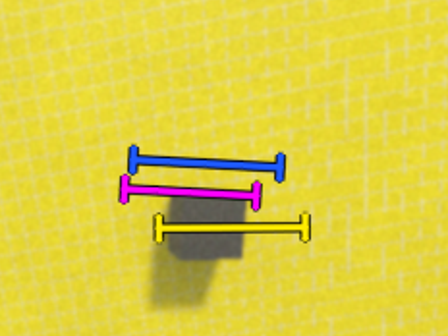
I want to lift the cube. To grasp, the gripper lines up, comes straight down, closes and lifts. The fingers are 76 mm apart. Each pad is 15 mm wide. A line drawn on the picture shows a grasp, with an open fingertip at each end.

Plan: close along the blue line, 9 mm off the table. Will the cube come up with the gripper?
No
